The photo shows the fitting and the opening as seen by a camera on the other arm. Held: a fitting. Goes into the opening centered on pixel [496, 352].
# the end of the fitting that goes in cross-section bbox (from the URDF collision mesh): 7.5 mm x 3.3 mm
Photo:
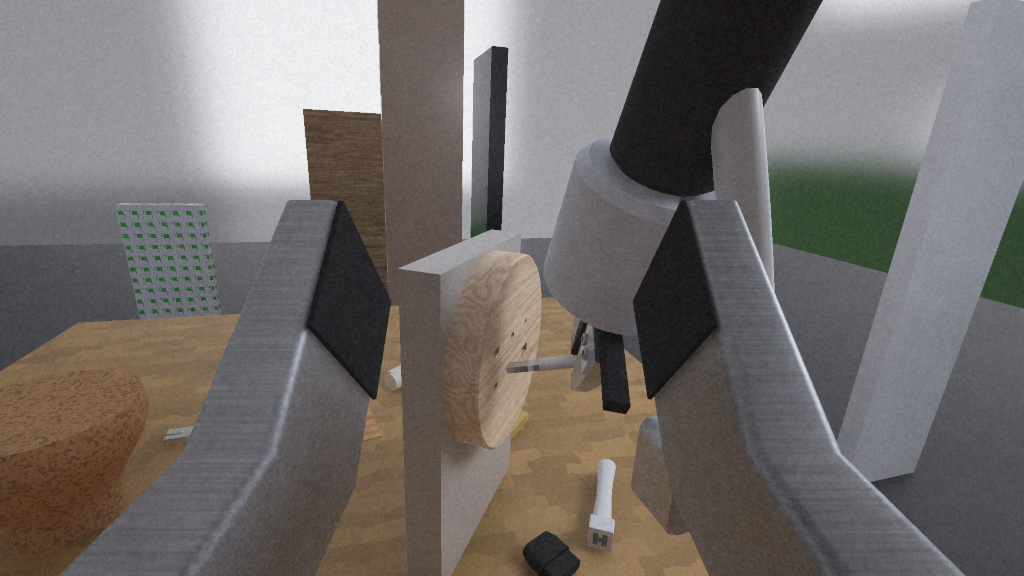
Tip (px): [507, 367]
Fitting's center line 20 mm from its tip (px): [544, 364]
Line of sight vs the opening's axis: 72°
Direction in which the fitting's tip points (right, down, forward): [-0.96, 0.14, 0.25]
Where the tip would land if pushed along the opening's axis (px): [496, 365]
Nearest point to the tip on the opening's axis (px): [508, 355]
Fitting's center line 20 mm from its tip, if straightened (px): [543, 375]

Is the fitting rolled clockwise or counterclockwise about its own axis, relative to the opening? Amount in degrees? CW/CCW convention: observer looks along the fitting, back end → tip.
Hard to tell from this view: somewhere between 15° clockwise and 19° counterclockwise. I'd look again from closer, or from another side.

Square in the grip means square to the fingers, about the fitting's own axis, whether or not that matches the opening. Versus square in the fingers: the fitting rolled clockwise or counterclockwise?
Clockwise

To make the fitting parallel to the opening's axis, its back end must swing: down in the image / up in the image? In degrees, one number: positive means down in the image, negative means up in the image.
16

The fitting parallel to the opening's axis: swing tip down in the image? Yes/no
No

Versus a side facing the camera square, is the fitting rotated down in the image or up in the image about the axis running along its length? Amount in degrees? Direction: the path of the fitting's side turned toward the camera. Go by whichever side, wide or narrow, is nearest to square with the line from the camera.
Can't tell exactly from this view: probably between 2° down and 36° down. A closer look or another angle would help.
